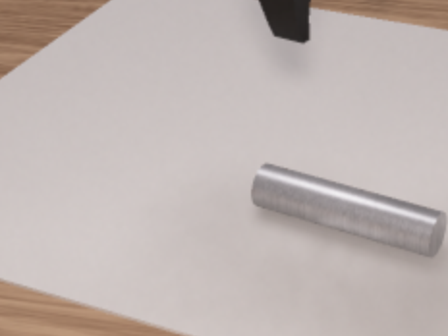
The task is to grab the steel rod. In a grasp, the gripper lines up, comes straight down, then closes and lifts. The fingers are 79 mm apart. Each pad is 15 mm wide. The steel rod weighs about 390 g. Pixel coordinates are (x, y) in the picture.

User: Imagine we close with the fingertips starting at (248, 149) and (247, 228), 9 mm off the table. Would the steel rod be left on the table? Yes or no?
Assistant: Yes
